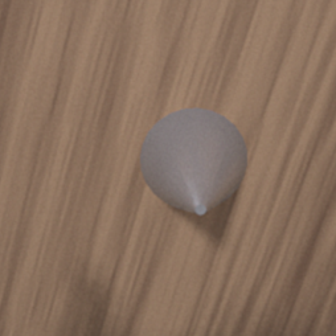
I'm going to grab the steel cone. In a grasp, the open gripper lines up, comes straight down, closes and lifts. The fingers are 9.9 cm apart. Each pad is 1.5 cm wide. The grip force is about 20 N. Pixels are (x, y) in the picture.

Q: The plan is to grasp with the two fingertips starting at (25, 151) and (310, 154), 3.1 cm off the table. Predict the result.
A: A finger catches its edge, and pushes it aside.
